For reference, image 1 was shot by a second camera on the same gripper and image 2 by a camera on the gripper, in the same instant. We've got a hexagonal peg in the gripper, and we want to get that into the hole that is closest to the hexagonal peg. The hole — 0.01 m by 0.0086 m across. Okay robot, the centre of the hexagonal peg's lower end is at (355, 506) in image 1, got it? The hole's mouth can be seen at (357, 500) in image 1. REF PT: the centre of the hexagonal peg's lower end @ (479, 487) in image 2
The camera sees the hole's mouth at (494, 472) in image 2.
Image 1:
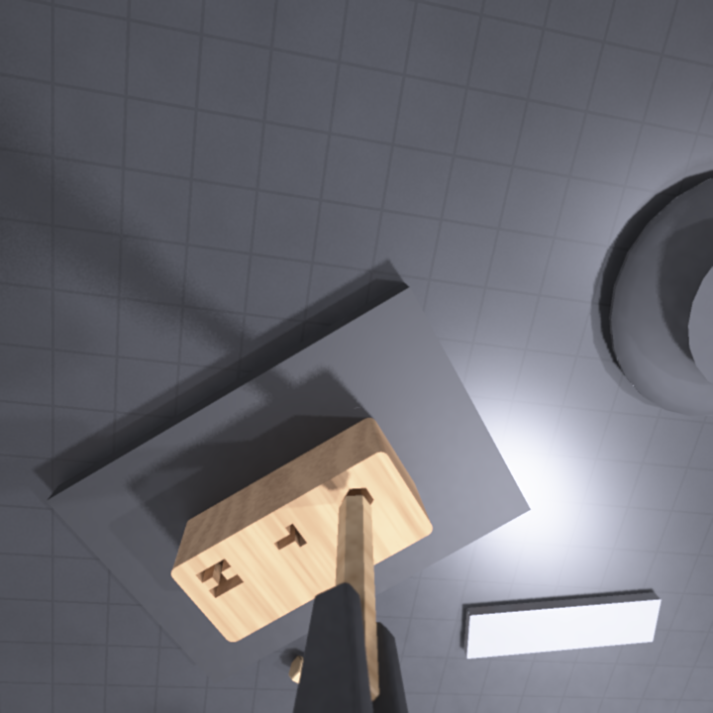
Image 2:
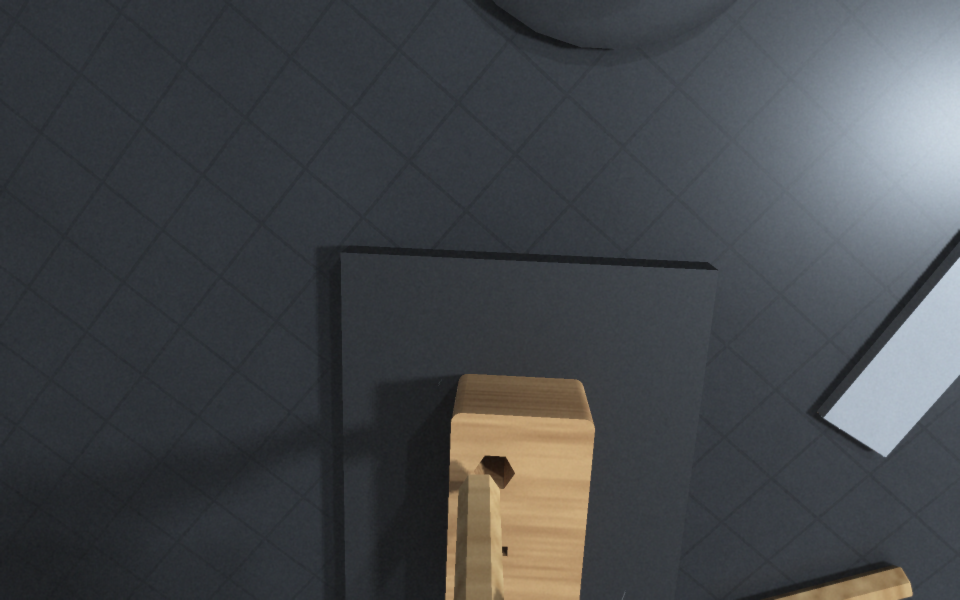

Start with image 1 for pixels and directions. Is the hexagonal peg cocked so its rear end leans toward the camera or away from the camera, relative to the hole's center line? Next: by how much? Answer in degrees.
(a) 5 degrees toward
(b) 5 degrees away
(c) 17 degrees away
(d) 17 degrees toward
b

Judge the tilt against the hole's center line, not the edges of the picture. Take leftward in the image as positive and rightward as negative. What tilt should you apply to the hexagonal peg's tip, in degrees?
7°

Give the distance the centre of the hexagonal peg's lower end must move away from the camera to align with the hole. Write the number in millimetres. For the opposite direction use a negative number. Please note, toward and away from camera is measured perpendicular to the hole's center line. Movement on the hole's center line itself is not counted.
3.2

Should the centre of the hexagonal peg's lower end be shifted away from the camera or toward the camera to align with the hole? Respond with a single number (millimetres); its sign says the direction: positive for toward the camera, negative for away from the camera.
-3.2

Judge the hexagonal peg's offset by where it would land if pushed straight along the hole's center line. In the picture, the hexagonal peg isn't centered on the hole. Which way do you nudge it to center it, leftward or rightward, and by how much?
Rightward, 1.1 mm

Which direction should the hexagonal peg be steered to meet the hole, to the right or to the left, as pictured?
It should be steered to the right.

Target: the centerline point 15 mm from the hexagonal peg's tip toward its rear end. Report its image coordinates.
(354, 544)

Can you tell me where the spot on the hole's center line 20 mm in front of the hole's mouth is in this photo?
(366, 541)

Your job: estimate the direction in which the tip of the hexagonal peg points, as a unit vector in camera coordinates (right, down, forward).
[0.00, -0.41, 0.91]

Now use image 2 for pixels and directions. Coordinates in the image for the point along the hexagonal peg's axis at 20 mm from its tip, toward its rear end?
(478, 552)

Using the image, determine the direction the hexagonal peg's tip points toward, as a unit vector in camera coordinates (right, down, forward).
[0.00, -0.41, 0.91]

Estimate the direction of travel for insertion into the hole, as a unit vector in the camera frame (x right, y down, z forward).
[0.04, -0.26, 0.96]

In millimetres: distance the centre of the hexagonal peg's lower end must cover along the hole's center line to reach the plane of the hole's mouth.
7.5 mm

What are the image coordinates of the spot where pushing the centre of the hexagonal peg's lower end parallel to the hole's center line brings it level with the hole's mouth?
(480, 471)

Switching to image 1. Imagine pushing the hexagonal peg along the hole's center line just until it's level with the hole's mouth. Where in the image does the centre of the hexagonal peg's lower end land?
(352, 492)
